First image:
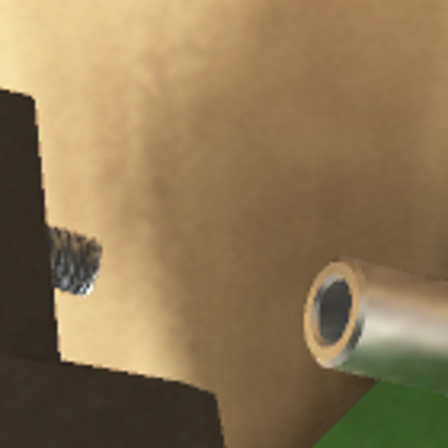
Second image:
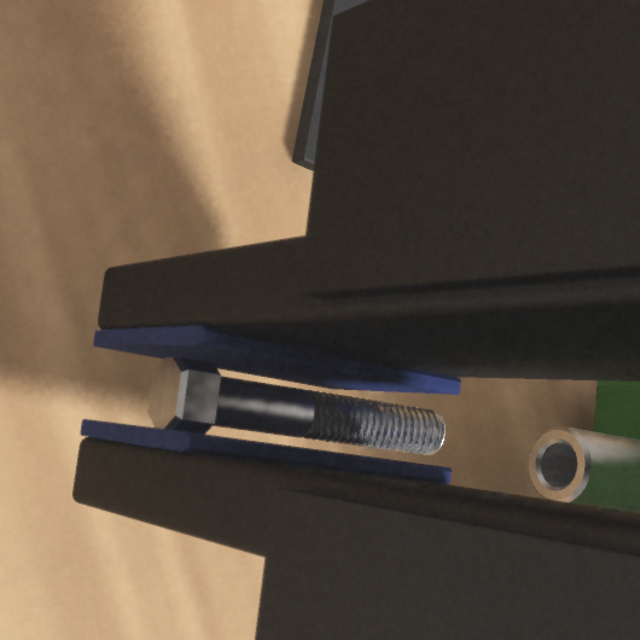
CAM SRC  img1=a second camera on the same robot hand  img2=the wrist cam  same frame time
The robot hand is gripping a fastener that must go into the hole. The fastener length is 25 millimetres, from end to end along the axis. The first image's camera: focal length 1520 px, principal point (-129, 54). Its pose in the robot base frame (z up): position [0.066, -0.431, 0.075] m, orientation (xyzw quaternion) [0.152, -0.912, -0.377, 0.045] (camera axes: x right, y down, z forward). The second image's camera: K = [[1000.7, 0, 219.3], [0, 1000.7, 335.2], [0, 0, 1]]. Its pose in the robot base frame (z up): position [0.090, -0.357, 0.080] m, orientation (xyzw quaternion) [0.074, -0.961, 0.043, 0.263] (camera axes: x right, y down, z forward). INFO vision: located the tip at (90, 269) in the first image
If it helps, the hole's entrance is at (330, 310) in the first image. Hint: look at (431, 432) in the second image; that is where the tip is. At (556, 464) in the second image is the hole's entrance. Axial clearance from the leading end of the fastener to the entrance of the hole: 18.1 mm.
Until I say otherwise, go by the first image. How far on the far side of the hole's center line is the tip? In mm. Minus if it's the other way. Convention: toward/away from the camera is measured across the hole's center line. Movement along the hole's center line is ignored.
-2.2
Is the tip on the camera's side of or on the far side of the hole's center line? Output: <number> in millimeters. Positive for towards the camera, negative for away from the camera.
2.2
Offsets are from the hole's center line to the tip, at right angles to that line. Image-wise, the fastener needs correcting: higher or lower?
Higher
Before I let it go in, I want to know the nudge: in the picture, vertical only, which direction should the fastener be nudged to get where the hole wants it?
Up
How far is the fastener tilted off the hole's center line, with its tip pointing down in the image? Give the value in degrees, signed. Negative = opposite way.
4
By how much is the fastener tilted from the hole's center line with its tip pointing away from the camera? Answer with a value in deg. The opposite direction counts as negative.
-3
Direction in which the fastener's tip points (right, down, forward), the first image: [0.94, 0.30, 0.13]
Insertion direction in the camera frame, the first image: [0.95, 0.24, 0.20]
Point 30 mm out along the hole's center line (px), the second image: (302, 427)
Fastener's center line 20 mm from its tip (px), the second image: (222, 401)
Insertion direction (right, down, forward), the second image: [0.85, 0.16, 0.50]
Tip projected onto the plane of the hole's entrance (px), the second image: (574, 455)
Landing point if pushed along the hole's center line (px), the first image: (344, 328)
